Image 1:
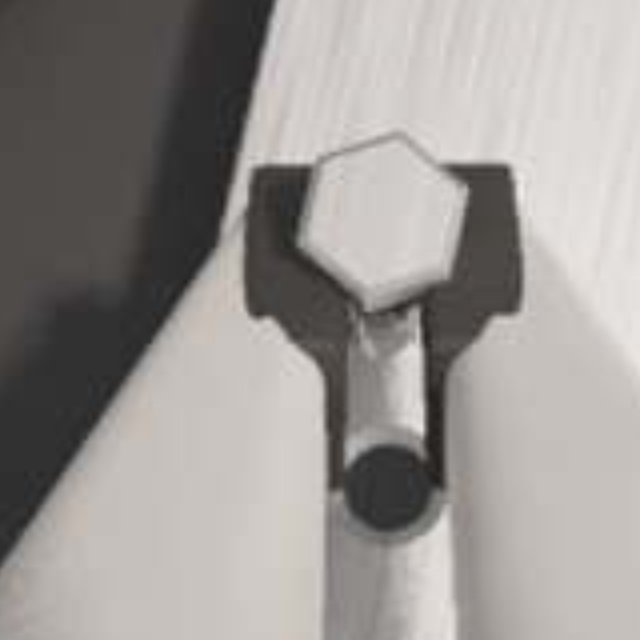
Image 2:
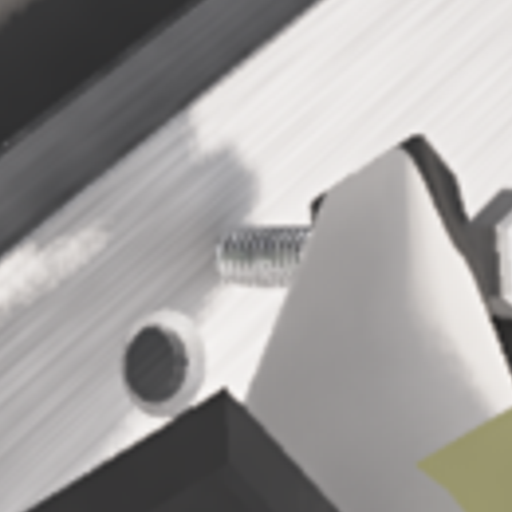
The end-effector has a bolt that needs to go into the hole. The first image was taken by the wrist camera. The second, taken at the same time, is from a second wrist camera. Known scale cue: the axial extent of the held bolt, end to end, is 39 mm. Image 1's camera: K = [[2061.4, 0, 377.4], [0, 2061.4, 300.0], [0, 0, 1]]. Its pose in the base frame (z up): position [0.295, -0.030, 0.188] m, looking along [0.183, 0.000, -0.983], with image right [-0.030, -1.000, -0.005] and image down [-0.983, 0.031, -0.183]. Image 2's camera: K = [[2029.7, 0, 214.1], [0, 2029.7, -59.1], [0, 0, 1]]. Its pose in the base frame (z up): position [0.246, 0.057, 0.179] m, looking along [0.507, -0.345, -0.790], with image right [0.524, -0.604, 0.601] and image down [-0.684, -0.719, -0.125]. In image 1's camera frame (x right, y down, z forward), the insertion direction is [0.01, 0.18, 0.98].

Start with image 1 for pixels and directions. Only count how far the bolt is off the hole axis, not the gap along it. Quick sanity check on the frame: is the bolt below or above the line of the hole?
Above
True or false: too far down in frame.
False
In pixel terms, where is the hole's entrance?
(388, 485)
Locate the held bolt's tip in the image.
(383, 325)
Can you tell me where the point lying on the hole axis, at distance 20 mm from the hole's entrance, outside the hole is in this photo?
(388, 457)
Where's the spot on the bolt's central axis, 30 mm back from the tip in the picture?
(382, 245)
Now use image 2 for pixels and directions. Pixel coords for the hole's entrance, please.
(164, 364)
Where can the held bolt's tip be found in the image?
(238, 257)
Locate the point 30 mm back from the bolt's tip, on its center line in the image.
(463, 256)
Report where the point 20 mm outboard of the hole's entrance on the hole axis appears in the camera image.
(306, 373)
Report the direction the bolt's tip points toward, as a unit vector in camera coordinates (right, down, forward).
[-0.60, 0.13, 0.79]
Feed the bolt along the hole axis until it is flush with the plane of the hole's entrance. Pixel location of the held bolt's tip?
(237, 257)
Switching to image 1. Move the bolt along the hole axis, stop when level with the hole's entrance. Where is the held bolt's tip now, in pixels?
(383, 325)
